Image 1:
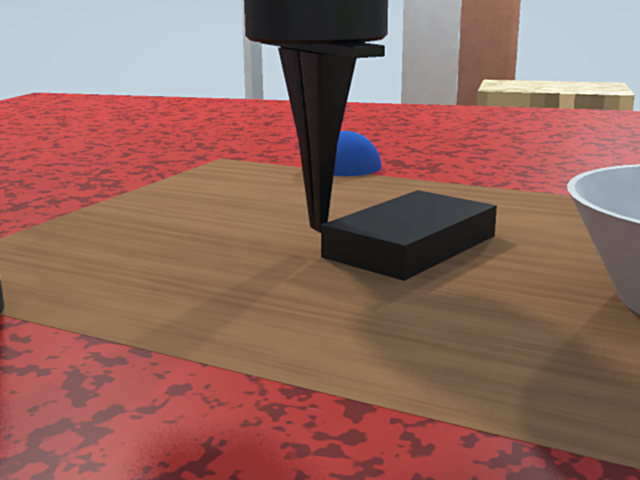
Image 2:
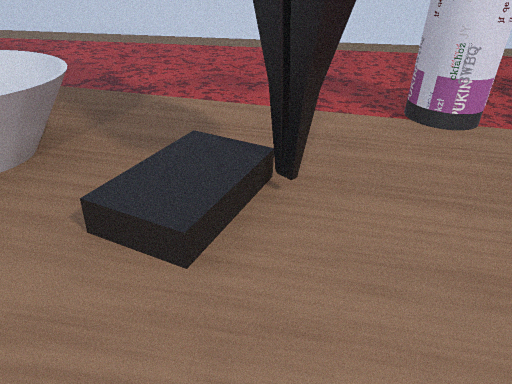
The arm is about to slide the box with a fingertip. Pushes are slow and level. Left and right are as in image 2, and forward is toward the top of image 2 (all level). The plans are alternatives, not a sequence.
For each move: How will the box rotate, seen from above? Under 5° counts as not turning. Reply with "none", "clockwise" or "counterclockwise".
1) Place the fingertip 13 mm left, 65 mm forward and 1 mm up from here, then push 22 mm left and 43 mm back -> none
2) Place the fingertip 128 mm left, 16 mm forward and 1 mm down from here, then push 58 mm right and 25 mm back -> none
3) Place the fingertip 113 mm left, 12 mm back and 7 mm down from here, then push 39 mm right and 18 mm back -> counterclockwise
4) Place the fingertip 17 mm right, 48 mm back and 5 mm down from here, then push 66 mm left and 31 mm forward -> none
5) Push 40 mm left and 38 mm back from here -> clockwise
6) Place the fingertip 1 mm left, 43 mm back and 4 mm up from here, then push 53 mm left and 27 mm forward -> none
